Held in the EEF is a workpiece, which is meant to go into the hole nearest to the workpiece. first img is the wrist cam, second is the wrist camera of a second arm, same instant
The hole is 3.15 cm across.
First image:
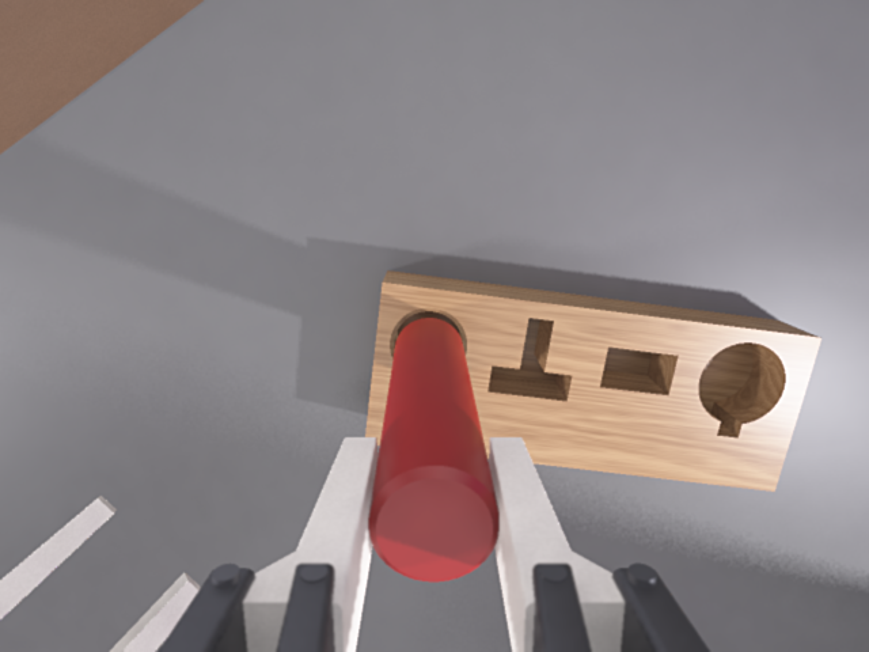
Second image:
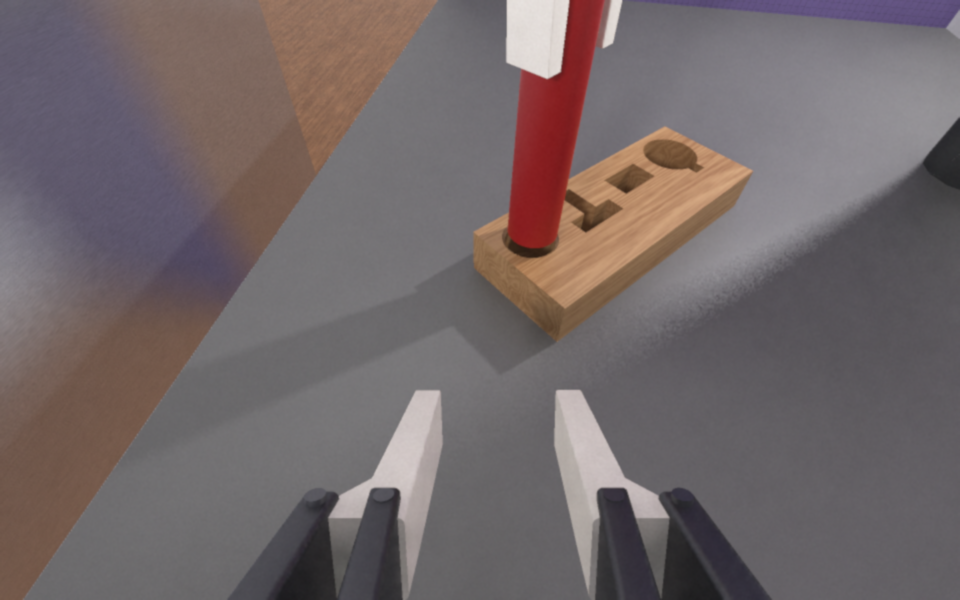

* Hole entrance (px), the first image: (428, 345)
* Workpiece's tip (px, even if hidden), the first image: (429, 349)
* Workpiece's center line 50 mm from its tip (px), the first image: (430, 391)
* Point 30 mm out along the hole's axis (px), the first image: (428, 367)
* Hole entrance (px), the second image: (530, 237)
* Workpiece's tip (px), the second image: (532, 232)
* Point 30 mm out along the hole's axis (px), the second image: (535, 198)
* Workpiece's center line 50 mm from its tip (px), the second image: (542, 161)
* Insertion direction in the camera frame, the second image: [-0.03, 0.63, 0.77]
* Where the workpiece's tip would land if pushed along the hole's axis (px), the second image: (531, 238)
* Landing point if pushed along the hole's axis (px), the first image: (429, 346)
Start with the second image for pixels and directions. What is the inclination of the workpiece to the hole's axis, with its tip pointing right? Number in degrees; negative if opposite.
-1
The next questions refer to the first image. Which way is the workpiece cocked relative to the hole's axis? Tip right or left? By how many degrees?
0 deg
